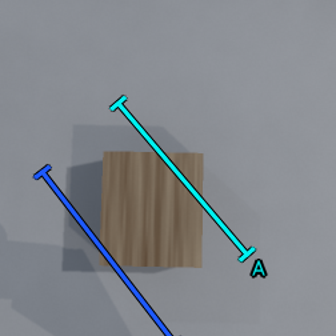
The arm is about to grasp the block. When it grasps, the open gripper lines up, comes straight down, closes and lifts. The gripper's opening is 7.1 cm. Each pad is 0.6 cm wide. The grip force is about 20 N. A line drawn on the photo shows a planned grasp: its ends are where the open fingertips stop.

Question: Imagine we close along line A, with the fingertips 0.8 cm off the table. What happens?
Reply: It slips out as the fingers close.
